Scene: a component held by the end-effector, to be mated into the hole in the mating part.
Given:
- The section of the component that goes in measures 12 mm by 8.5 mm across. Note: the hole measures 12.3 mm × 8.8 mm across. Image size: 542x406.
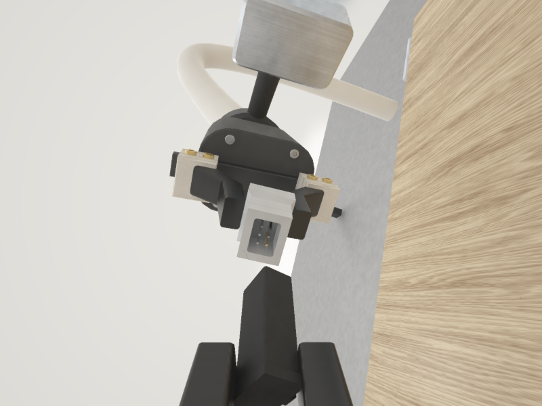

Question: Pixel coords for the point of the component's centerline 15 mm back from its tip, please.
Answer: [266, 334]
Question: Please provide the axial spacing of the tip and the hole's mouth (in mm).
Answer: 17.6
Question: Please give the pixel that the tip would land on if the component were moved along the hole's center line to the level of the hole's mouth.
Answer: [268, 252]
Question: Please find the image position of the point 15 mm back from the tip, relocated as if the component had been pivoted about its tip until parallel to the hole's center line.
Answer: [264, 324]
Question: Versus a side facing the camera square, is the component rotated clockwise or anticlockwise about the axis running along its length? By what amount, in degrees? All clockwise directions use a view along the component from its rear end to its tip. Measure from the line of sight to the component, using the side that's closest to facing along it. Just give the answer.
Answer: 31 degrees clockwise
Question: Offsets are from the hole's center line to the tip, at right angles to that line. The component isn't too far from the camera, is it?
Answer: Yes, it is.
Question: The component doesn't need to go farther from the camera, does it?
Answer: No, it doesn't.
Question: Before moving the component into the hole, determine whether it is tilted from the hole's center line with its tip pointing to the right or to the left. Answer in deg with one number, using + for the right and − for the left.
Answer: -2
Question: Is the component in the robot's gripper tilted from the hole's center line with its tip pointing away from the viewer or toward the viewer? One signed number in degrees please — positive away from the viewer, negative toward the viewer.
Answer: -13
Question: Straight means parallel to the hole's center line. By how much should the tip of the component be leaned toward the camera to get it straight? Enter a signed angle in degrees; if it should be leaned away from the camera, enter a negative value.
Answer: -13°
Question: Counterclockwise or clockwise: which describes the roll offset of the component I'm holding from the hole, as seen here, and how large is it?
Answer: Clockwise, 18°.
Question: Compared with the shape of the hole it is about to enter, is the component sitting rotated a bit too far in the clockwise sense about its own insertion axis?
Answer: Yes
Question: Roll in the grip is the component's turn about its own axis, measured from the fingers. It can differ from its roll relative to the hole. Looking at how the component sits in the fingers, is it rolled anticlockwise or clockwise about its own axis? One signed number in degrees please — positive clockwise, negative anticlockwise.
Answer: 31
